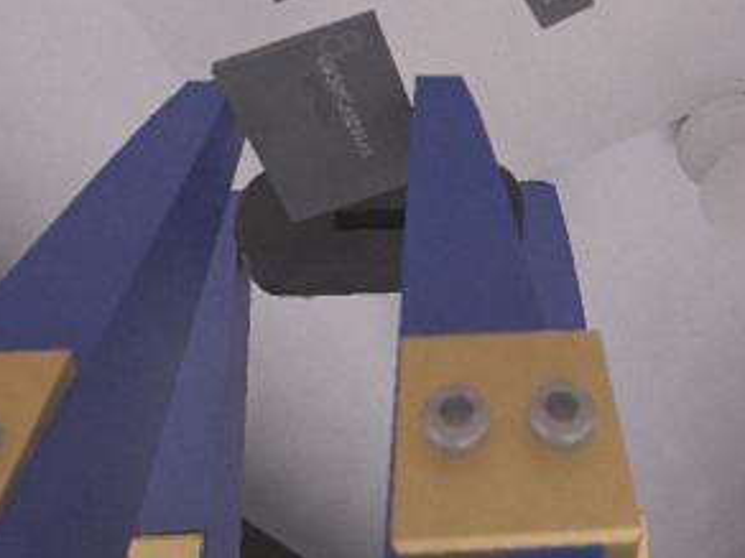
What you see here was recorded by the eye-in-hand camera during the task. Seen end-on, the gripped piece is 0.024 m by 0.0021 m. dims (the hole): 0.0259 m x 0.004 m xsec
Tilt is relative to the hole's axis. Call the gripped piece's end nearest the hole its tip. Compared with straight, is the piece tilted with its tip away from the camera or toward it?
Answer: It's tilted with its tip toward the camera.
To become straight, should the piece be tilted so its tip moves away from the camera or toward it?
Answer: It should be tilted so its tip moves away from the camera.
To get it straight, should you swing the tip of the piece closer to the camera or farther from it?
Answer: farther
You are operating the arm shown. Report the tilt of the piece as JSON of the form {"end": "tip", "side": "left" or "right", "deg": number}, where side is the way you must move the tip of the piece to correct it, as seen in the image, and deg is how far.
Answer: {"end": "tip", "side": "left", "deg": 13}
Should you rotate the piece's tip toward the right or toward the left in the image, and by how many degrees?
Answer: Toward the left, 13°
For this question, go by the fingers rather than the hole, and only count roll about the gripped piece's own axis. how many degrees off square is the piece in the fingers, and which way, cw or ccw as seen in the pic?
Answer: 9° ccw
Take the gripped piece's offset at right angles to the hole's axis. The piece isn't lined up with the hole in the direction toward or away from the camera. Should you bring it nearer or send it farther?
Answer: Farther
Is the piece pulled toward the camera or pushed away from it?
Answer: pulled
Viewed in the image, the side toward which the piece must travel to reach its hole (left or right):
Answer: Right
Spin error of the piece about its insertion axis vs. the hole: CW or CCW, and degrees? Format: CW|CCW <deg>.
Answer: CCW 11
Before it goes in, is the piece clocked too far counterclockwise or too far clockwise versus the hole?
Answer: counterclockwise
